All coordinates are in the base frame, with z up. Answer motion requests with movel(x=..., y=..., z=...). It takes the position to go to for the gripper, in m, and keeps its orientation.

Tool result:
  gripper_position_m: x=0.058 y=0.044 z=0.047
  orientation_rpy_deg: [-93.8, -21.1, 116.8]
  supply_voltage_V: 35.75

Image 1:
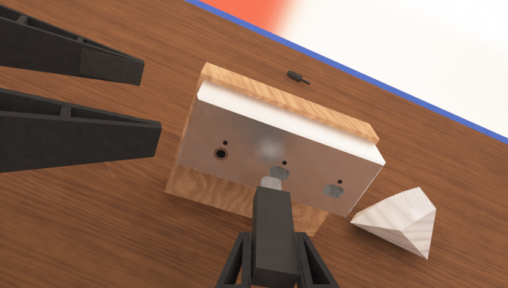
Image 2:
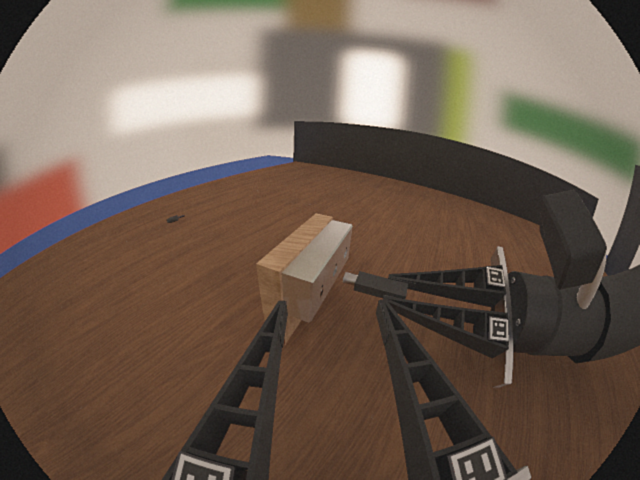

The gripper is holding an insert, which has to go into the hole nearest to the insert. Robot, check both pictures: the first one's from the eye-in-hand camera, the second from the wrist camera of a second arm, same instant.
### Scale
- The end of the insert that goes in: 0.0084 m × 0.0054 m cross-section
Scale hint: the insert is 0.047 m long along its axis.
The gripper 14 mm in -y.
movel(x=0.058, y=0.030, z=0.047)
